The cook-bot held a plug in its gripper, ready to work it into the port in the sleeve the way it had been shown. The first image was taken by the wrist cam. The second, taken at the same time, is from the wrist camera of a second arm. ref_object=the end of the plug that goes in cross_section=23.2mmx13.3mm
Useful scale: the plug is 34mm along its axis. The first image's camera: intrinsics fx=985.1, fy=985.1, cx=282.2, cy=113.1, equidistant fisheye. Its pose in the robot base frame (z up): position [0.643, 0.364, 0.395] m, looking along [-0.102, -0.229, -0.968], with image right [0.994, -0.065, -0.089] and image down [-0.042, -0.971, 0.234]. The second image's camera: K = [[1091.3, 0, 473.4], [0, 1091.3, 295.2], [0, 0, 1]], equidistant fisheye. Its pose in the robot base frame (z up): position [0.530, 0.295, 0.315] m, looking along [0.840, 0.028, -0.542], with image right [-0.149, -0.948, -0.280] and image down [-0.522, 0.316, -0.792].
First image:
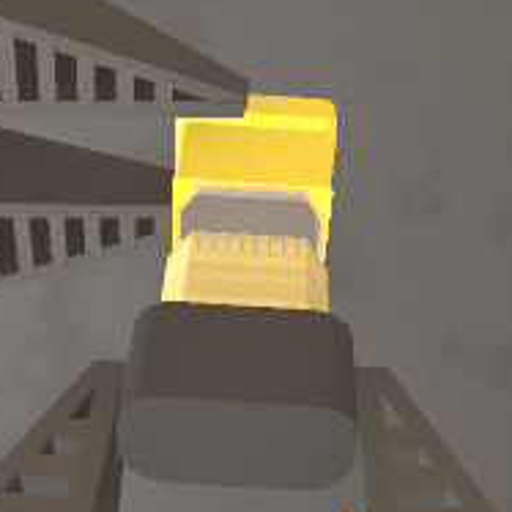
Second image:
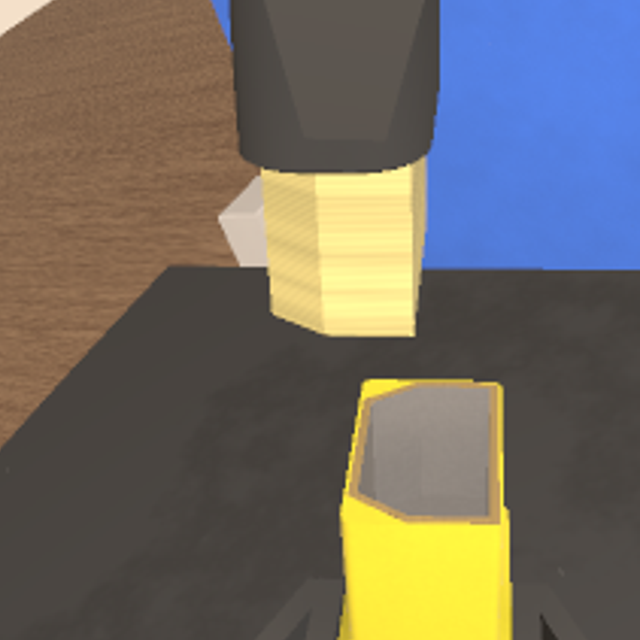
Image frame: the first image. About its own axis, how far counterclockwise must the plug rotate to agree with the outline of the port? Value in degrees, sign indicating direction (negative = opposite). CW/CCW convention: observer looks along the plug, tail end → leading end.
0
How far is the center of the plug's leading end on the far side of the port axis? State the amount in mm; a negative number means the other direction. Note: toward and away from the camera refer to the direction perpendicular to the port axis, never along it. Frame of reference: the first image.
-7
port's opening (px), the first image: [250, 222]
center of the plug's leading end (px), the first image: [246, 269]
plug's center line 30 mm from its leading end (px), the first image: [237, 424]
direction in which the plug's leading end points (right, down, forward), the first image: [0.01, -0.52, 0.86]
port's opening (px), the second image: [427, 446]
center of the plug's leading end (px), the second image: [353, 276]
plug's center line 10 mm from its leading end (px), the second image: [349, 182]
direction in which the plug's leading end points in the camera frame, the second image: [-0.01, 0.88, 0.48]
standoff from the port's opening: 21 mm
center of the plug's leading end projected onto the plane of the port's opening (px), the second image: [360, 445]
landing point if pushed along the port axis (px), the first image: [251, 187]
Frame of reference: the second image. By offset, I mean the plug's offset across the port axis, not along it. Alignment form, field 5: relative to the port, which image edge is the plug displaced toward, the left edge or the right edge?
Left edge
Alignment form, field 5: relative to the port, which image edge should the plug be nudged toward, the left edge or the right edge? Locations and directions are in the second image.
Right edge
